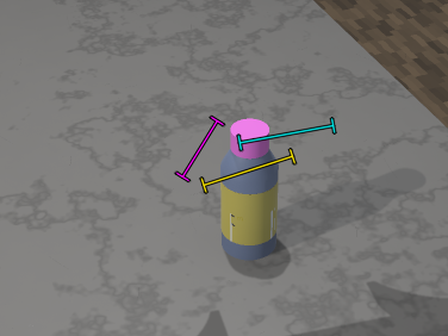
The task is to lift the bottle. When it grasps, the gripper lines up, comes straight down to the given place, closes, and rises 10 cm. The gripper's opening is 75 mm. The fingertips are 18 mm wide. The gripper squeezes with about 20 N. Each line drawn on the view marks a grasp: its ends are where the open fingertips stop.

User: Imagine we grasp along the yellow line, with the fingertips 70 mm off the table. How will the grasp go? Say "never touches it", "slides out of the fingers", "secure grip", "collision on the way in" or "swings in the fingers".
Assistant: secure grip
